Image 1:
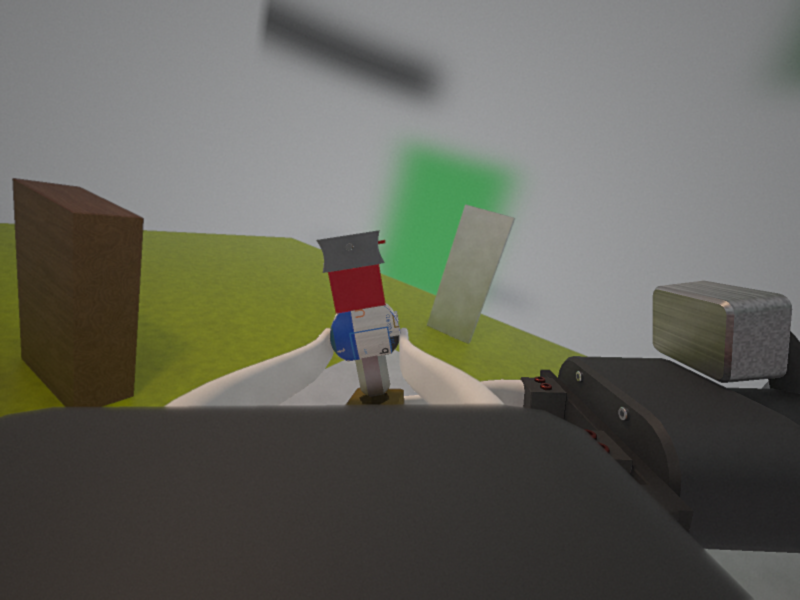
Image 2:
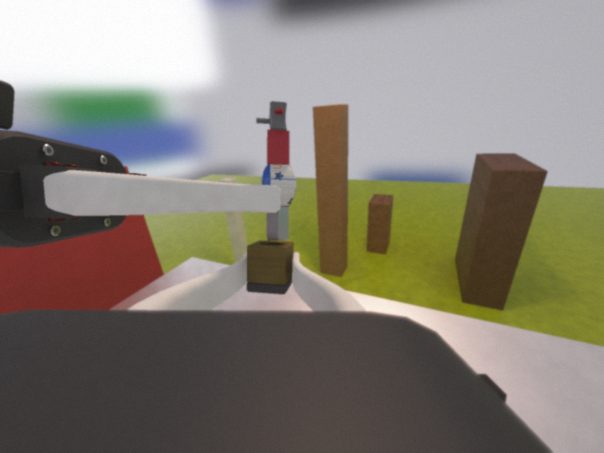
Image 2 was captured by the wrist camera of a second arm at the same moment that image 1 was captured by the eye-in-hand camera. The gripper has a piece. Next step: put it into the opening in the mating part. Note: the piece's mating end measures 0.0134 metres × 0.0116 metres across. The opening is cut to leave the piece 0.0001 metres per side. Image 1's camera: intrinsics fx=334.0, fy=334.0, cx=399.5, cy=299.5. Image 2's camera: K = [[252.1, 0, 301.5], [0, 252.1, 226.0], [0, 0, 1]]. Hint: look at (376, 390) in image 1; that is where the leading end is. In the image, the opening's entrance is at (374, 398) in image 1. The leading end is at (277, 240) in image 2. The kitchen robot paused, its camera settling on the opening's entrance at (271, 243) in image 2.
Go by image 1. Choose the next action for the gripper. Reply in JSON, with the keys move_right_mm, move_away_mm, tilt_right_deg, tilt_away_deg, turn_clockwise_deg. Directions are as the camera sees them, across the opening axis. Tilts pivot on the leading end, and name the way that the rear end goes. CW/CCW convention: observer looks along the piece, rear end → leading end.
{"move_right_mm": -0.9, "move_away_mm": -3.0, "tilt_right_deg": 5, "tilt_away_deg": 1, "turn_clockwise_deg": 17}
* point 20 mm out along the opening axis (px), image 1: (371, 354)
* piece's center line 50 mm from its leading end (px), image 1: (356, 280)
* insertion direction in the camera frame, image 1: [0.06, 0.98, 0.18]
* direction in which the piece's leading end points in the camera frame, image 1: [0.15, 0.97, 0.19]
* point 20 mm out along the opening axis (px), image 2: (272, 206)
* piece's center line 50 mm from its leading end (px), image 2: (277, 147)
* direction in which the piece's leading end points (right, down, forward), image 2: [0.00, 1.00, -0.01]
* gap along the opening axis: 2.1 mm
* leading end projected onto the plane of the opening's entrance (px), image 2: (277, 243)
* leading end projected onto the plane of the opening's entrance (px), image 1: (376, 394)
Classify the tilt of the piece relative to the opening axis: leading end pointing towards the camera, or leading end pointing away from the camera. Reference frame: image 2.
towards
